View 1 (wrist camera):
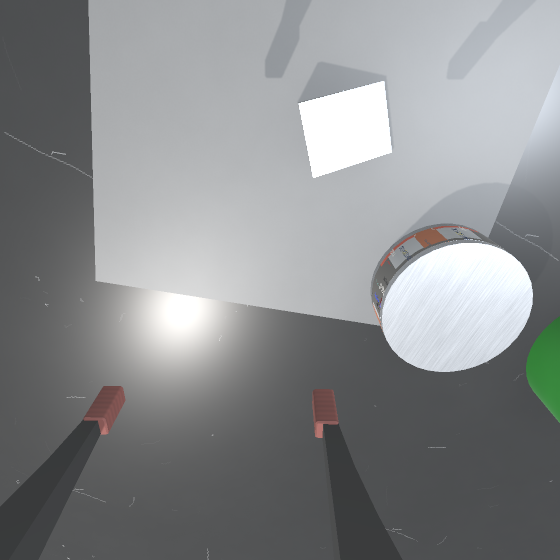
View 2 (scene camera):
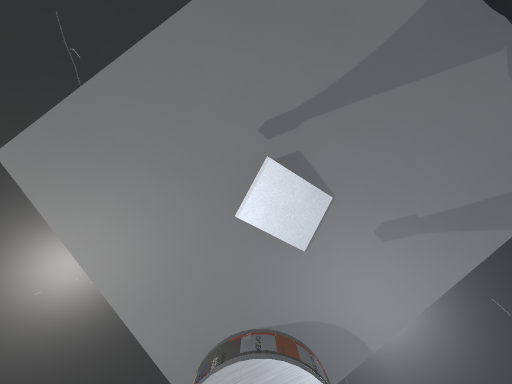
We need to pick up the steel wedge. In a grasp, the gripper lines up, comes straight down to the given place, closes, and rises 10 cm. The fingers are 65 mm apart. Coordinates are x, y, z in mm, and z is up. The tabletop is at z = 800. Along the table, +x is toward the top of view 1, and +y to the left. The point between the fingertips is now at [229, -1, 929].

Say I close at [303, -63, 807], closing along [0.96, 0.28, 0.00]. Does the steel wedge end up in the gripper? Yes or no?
Yes
